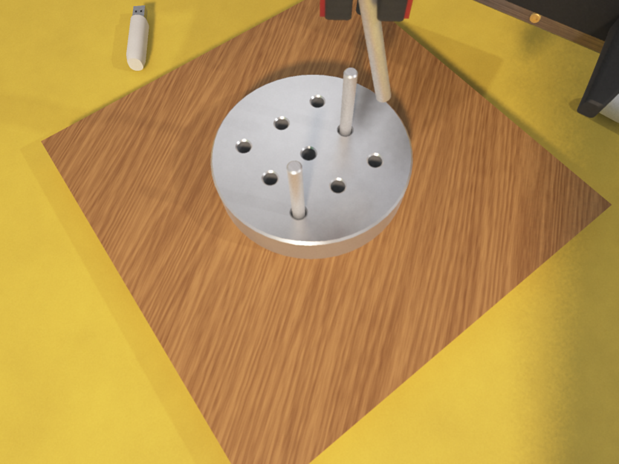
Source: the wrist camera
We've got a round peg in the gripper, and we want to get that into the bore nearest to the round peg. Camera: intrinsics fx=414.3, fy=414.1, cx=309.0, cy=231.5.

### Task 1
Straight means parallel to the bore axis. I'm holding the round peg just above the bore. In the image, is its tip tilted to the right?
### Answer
Yes
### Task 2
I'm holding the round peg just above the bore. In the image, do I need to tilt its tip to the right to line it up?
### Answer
No
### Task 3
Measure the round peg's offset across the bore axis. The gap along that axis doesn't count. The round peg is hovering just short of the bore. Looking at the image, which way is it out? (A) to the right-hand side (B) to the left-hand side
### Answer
B
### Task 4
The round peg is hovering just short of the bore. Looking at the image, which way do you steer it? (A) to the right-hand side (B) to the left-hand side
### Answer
A
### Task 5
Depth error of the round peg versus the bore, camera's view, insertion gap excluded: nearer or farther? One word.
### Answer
farther
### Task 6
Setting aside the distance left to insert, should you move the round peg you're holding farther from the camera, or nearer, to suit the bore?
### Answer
Nearer
